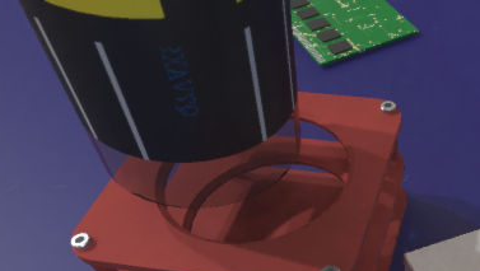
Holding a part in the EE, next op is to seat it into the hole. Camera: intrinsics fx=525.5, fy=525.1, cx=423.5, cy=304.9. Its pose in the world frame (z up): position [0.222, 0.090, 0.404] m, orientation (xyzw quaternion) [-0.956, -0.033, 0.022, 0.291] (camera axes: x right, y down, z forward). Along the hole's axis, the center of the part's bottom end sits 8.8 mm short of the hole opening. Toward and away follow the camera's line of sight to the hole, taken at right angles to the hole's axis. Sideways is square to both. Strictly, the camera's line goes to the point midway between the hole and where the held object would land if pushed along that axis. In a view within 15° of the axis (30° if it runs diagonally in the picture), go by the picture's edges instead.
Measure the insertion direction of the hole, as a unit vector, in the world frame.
[0.00, 0.00, -1.00]

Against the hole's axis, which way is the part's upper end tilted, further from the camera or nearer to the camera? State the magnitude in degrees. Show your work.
Lower end at (205, 141)
30 mm back along its center line: (180, 54)
If it were straight, that would be at (164, 51)
The difference has a component of 5.7 px nearer to the camera
At about 1.97 px/mm, that's 5.7 / 1.97 = 2.9 mm
Its upper end leans asin(2.9 / 30) = 6° that way, so its lower end points further from the camera
So: 6° nearer

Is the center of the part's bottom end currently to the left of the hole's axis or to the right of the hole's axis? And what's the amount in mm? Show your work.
Lower end at (205, 141), hole at (256, 168)
Gap along the axis ≈ 8.8 mm
Pushed straight in, it lands at (215, 163)
Its miss has a component of 35.6 px to the left
Scale that way ≈ 3.12 px/mm
Offset = 35.6 / 3.12 = 11.4 mm
So: 11.4 mm left

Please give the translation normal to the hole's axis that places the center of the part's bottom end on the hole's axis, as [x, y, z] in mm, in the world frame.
[14.3, -2.0, 0.0]

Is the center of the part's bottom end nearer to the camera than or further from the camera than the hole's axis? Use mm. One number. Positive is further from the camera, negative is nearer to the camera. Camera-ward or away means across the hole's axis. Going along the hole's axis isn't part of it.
8.9

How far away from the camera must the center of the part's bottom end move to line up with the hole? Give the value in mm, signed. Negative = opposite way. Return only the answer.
-8.9

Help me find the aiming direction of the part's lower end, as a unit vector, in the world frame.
[-0.15, 0.02, -0.99]

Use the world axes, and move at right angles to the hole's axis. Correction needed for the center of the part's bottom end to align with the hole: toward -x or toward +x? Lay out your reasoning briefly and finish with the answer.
Move to the right ≈ 11.4 mm, along [0.87, 0.50, 0.00]
Move further from the camera ≈ -8.9 mm, along [-0.50, 0.87, 0.00]
x: 11.4 × 0.87 + -8.9 × -0.5 = 14.4 mm
So: +x

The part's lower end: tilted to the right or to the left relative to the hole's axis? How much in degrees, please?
7° left

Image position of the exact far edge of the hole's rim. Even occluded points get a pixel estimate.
(233, 117)

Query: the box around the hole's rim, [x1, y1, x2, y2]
[161, 111, 348, 239]

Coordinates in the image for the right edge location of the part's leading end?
(290, 124)

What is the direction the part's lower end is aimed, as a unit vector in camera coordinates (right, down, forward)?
[-0.13, 0.52, 0.84]

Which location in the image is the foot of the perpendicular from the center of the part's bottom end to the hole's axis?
(248, 147)
